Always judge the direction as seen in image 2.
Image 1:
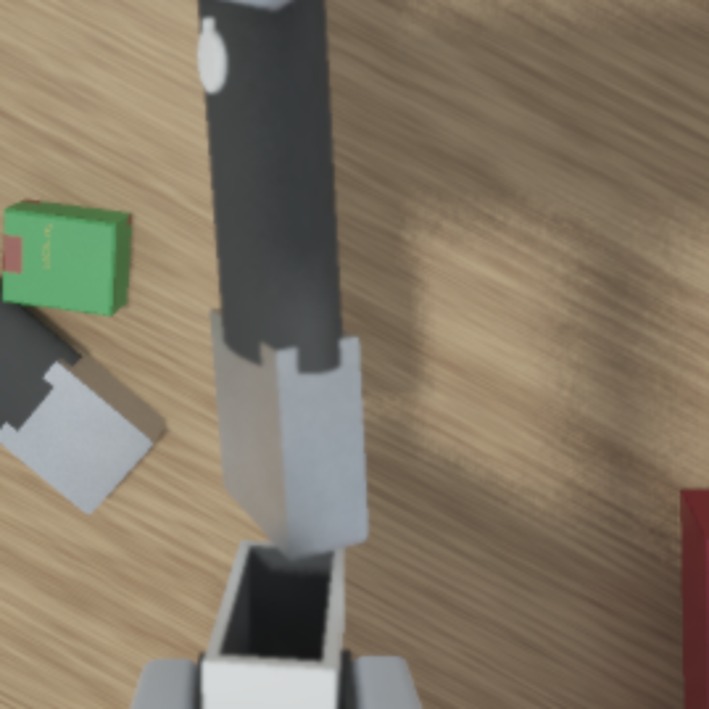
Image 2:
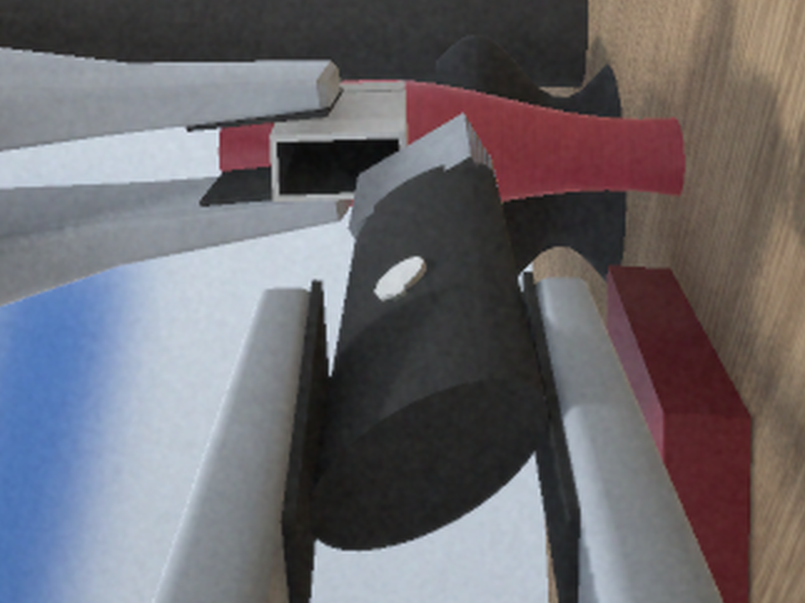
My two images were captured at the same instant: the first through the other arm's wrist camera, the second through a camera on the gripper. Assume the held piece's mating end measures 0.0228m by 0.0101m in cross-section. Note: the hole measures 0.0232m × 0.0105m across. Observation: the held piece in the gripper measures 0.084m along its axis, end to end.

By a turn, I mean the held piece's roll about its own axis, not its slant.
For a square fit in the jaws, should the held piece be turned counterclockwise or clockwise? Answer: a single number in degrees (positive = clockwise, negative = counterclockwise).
29
